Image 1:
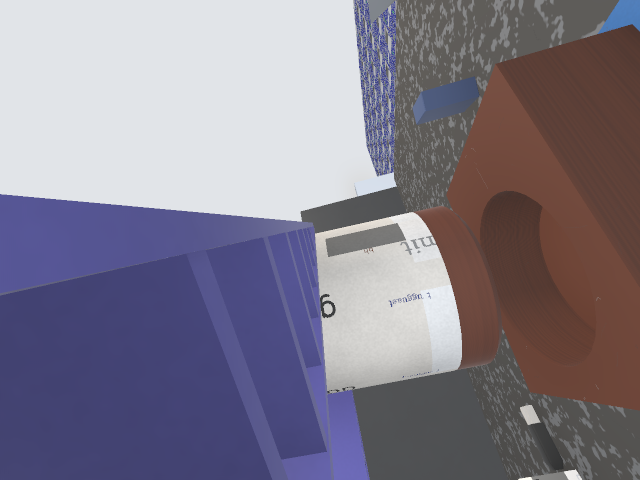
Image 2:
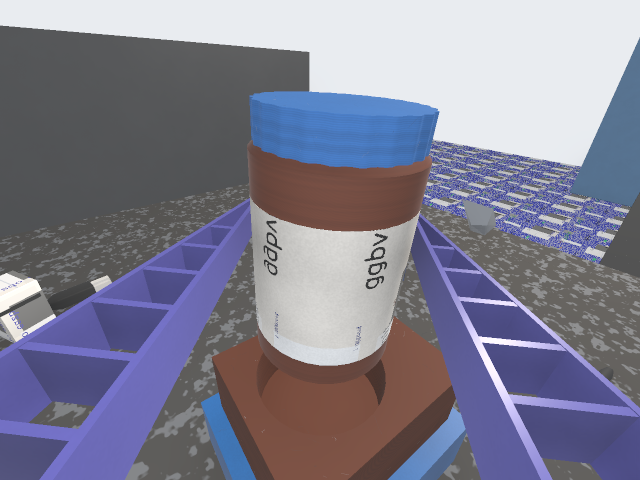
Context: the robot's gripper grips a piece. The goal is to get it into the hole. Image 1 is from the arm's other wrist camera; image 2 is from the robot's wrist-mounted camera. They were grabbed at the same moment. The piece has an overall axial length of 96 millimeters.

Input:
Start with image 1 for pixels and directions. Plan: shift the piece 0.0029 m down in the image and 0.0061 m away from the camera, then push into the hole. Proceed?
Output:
No. That move goes the wrong way. Shift the piece 0.0029 m down in the image and 0.0061 m towards the camera. Then slide it straight in.
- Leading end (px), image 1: (460, 280)
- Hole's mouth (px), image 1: (522, 275)
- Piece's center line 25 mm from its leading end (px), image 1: (394, 294)
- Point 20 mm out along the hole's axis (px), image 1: (464, 288)
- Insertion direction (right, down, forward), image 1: [0.97, -0.24, -0.09]
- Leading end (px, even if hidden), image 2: (322, 328)
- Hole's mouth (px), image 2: (321, 368)
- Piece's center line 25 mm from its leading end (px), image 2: (326, 286)
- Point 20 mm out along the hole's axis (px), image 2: (322, 338)
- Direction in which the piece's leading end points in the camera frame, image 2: [-0.06, 0.86, 0.50]
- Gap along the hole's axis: 0.0188 m
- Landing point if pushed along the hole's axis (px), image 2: (320, 357)
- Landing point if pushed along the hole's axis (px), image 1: (511, 269)
